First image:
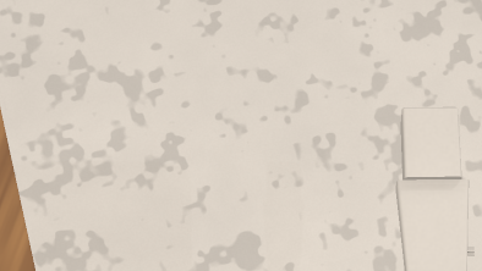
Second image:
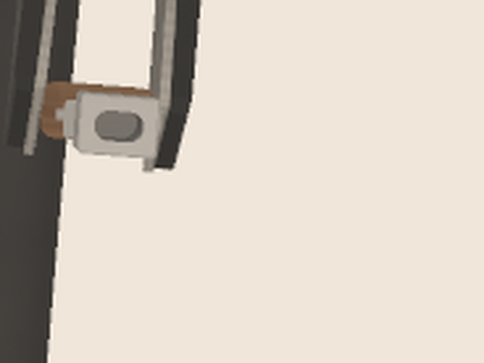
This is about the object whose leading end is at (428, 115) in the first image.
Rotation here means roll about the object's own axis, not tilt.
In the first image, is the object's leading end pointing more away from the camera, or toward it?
away
